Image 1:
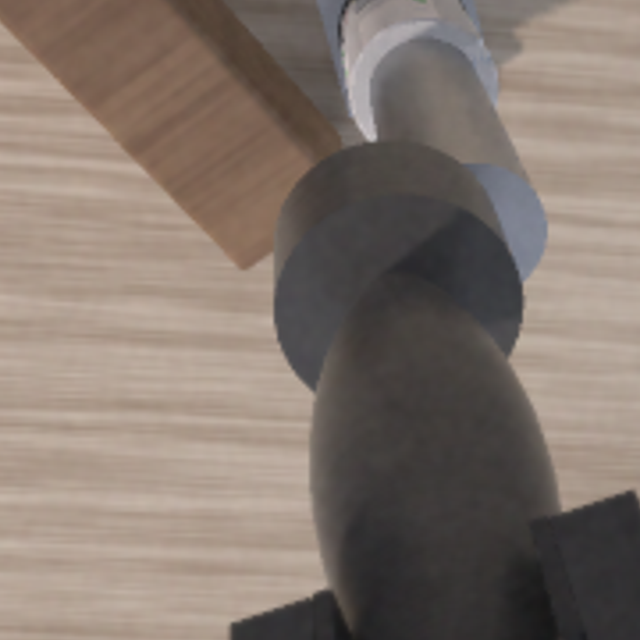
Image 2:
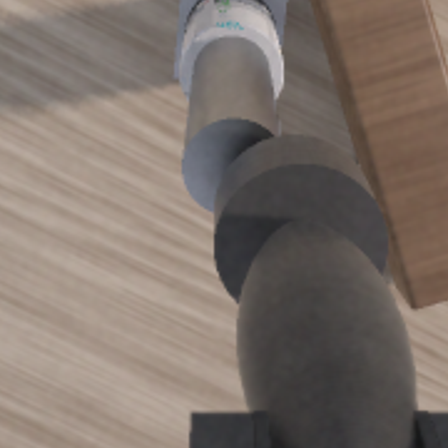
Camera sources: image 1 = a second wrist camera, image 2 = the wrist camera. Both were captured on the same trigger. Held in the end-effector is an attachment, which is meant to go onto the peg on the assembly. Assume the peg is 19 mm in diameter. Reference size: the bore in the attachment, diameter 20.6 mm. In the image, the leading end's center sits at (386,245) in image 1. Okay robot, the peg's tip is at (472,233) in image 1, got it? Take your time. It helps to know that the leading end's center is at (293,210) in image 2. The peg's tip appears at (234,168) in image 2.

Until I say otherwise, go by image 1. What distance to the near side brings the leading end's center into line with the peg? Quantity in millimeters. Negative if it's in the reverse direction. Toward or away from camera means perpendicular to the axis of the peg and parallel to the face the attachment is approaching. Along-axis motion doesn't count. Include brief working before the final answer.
Image 1: leading end at (386,245), peg at (472,233)
Image 2: leading end at (293,210), peg at (234,168)
Let g be the gap along the axis, d the offset away from image 1's camera, and s the offset to the right in image 1
s ≈ -10.7 mm
In image 1 it looks -1.9 mm out along the axis: 0.38 g + 0.92 d + 0.07 s = -1.9
In image 2 it looks 7.7 mm out along the axis: 0.34 g - 0.93 d - 0.12 s = 7.7
Solving: g = 7.3 mm, d = -4.2 mm
=> -4.2

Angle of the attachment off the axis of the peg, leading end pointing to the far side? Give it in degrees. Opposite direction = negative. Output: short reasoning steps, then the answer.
Leading end at (386,245)
50 mm back along its center line: (429,475)
If it were straight, that would be at (424,452)
The difference has a component of 24.0 px to the far side
At about 9.95 px/mm, that's 24.0 / 9.95 = 2.4 mm
Its rear end leans asin(2.4 / 50) = 3° that way, so its leading end points to the near side
=> -3

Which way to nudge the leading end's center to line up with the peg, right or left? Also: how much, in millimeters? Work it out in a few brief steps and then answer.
Leading end at (386,245), peg at (472,233)
Gap along the axis ≈ 7.2 mm
Pushed straight on, it lands at (382,224)
Its miss has a component of 84.6 px left
Scale that way ≈ 7.89 px/mm
Offset = 84.6 / 7.89 = 10.7 mm
=> right, 10.7 mm
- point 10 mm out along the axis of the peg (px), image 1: (483,263)
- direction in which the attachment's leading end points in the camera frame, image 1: [-0.01, -0.32, 0.95]
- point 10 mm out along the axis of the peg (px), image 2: (234,188)
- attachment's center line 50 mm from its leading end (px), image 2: (321,342)
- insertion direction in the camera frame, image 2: [0.00, -0.28, 0.96]
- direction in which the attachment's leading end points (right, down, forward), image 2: [-0.01, -0.23, 0.97]
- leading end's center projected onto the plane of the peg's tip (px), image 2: (290,195)

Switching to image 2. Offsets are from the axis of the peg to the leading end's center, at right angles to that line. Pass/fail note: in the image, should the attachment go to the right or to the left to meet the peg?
To the left
